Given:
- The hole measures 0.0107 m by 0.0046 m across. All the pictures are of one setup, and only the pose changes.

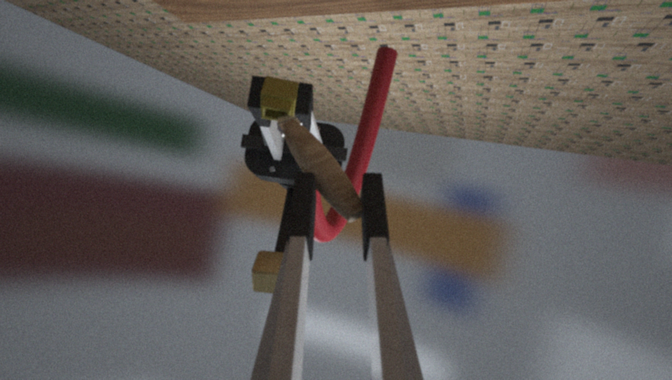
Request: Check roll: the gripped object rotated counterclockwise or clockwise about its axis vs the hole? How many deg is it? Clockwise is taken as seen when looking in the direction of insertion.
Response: counterclockwise, 6 deg
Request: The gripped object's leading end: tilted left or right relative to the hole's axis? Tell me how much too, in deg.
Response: left, 35 deg
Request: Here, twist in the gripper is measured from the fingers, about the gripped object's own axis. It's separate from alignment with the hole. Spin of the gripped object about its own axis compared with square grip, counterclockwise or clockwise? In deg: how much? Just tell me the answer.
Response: clockwise, 10 deg
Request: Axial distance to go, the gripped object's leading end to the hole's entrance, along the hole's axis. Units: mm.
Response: 1.8 mm

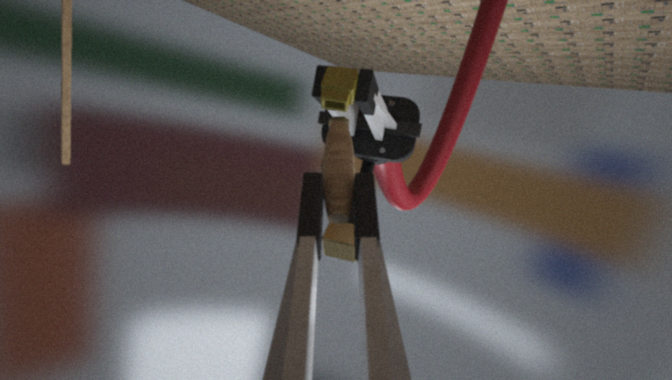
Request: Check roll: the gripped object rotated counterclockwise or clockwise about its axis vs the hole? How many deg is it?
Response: 0 deg
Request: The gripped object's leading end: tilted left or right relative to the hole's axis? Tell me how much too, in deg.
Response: left, 10 deg
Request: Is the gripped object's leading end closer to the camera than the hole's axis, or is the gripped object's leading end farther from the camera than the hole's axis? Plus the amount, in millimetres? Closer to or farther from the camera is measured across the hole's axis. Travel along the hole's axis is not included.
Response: farther, 1.9 mm
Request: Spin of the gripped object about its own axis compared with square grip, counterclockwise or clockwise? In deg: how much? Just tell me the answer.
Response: 0 deg
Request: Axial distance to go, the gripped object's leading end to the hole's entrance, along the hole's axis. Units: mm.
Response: 5.6 mm

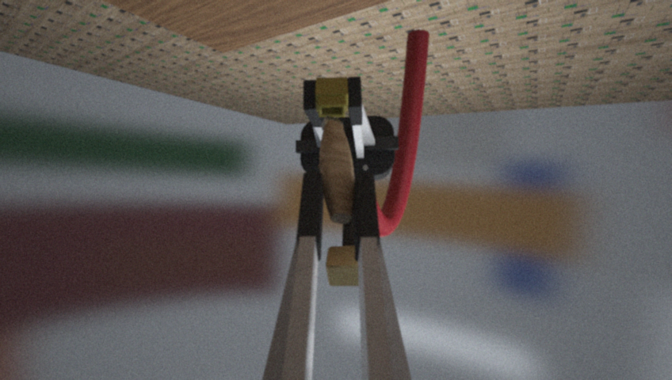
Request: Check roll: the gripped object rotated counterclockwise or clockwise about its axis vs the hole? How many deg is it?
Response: clockwise, 24 deg
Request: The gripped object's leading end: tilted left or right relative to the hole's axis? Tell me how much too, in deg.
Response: left, 4 deg
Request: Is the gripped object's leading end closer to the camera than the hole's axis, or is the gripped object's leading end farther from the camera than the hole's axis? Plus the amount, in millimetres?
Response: farther, 2.9 mm
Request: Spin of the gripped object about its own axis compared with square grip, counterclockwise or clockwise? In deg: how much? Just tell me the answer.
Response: clockwise, 24 deg
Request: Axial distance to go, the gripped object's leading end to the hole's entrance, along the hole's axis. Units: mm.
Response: 2.2 mm

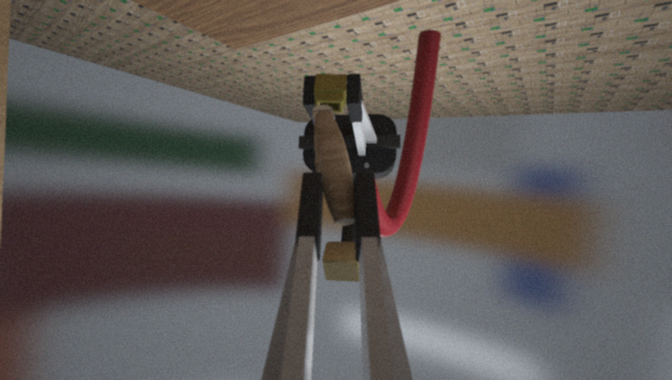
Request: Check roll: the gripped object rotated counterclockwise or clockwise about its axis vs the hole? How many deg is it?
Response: clockwise, 3 deg
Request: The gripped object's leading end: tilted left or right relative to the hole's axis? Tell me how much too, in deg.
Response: left, 14 deg
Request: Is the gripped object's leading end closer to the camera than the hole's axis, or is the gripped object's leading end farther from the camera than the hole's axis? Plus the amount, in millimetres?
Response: closer, 5.1 mm
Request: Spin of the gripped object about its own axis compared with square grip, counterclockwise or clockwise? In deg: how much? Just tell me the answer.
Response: clockwise, 4 deg
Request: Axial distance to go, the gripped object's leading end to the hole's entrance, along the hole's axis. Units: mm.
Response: 8.1 mm

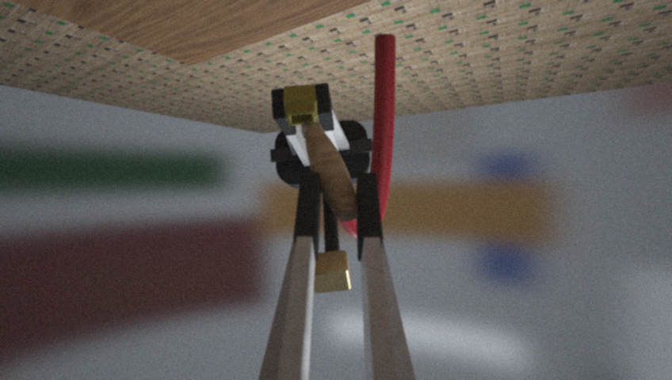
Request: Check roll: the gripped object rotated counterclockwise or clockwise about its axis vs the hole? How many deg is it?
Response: clockwise, 9 deg
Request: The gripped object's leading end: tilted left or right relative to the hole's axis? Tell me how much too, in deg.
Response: left, 12 deg
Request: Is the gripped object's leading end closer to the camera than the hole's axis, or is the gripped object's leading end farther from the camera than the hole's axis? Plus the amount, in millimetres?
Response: farther, 2.5 mm
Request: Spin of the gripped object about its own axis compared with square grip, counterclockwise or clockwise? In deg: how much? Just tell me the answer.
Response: clockwise, 9 deg
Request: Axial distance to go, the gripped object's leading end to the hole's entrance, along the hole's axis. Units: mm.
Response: 1.4 mm

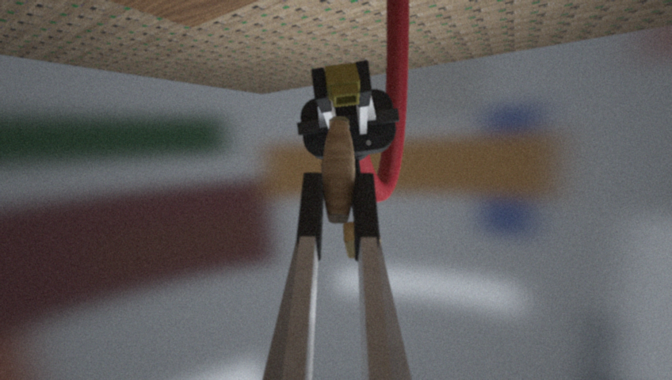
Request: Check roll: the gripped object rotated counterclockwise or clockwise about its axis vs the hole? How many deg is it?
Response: clockwise, 2 deg
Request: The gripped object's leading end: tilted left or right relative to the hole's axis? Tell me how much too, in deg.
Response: right, 7 deg
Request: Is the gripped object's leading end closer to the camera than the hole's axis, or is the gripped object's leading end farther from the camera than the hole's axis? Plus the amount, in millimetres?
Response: farther, 2.2 mm
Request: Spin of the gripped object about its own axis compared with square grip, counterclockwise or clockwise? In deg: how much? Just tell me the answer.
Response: 0 deg
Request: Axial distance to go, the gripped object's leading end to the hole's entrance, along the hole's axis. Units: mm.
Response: 9.6 mm

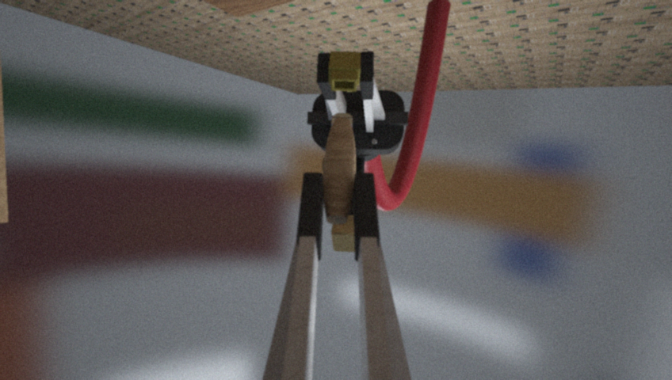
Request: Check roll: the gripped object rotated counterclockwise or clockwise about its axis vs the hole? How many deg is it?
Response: counterclockwise, 1 deg
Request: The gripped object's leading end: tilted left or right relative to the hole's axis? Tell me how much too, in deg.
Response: 0 deg
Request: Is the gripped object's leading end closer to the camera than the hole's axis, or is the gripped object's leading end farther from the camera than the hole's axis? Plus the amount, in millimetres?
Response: farther, 3.5 mm
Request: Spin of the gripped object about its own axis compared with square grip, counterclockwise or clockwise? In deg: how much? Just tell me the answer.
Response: 0 deg
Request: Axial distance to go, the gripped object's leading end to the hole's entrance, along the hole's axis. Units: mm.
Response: 19.4 mm

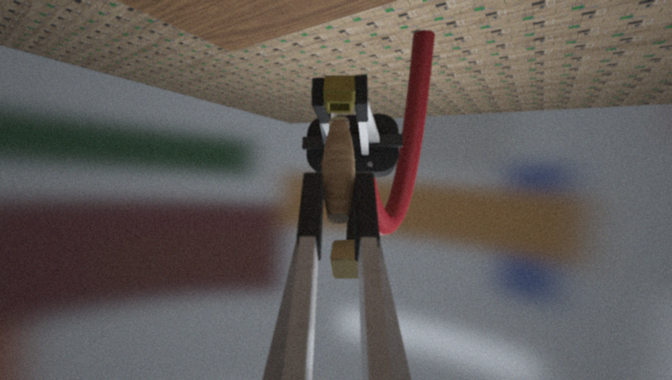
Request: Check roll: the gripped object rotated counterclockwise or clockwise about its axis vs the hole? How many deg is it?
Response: 0 deg
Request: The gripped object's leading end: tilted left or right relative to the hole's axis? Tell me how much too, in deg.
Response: 0 deg
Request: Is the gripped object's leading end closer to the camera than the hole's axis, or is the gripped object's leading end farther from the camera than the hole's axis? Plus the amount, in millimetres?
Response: 0.0 mm
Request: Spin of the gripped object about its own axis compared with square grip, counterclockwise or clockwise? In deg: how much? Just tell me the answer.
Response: 0 deg
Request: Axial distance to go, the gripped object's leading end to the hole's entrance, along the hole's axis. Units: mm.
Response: 9.3 mm
